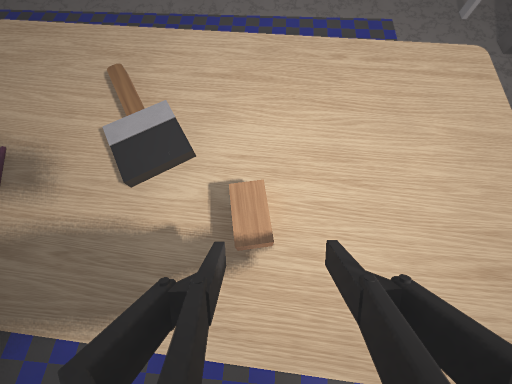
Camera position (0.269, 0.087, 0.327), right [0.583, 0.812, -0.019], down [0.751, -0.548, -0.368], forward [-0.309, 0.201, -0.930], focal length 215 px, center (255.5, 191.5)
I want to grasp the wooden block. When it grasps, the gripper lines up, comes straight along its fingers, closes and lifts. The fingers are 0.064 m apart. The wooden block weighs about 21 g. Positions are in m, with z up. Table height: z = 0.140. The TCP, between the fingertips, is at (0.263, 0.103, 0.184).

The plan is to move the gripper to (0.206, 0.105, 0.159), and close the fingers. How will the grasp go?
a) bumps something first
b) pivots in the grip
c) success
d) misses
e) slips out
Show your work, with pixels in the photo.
Open fingertips: (195, 198) and (271, 196)
Their height above the table: 0.019 m
Way in: clear.
The fingers overlap it by 0.011 m from their tips.
Width at the pads: 0.031 m
Once gripped, the pads press on it about 10° from head-on.
Weight: about 21 g
Center of mass: (250, 215)
The pads can hold that.
Answer: c

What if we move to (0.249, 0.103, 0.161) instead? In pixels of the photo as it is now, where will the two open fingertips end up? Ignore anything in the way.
(219, 241) and (303, 240)

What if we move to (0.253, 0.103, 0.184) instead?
(217, 240) and (314, 239)
